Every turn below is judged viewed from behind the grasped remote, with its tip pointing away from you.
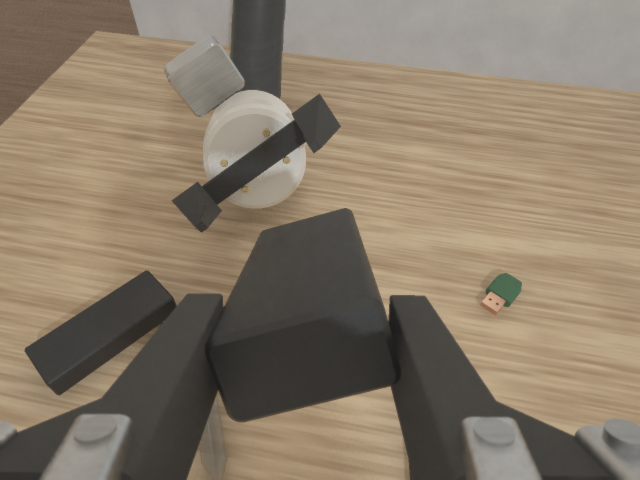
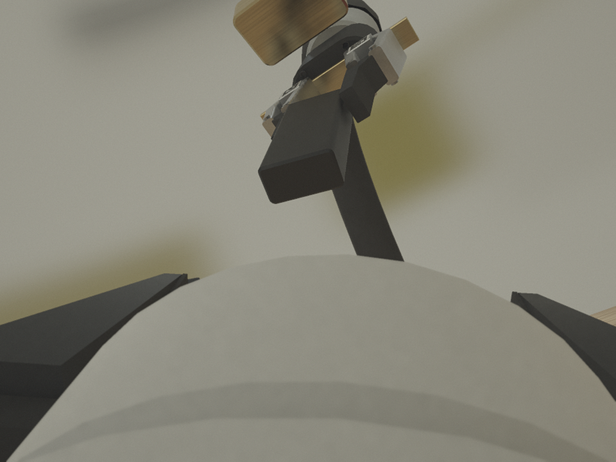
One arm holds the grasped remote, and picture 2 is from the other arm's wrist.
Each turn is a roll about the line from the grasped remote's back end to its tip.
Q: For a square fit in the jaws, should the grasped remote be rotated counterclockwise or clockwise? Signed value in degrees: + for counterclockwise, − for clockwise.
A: -16.0
